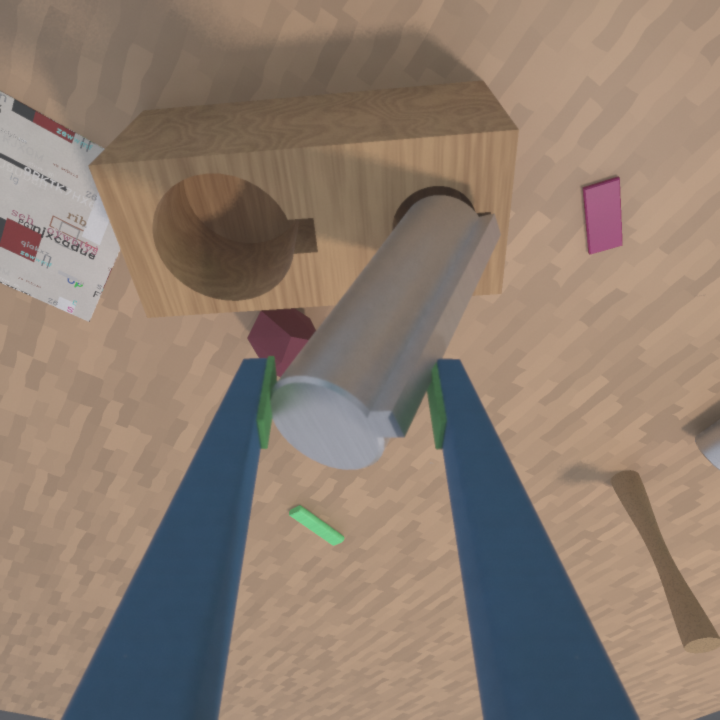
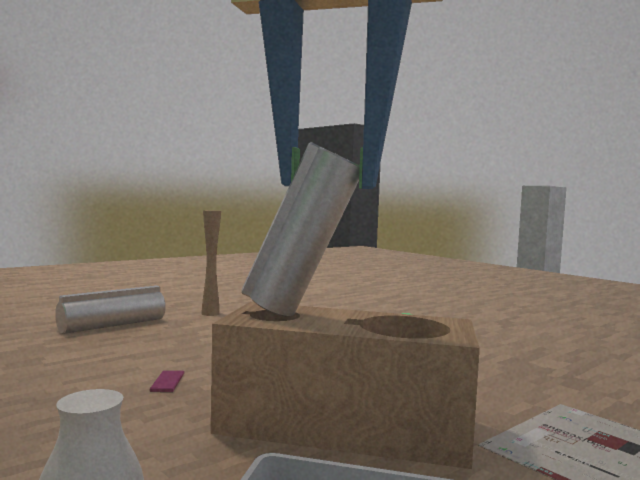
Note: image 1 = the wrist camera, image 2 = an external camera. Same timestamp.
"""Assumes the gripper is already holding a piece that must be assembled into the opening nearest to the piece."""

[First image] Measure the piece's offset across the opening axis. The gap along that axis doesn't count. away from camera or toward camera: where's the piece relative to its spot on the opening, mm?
away from camera, 0.9 mm

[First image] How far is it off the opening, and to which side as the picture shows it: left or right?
2.5 mm to the right

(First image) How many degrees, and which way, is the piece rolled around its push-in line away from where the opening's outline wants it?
20° counterclockwise.

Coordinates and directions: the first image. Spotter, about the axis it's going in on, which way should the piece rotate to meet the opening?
Clockwise

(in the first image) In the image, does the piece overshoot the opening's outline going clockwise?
No.

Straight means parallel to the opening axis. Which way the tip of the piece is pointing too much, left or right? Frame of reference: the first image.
It points too much to the right.

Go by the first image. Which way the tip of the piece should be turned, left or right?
It should be turned to the left.

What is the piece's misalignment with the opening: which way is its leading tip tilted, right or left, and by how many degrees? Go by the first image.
Right, 23 degrees
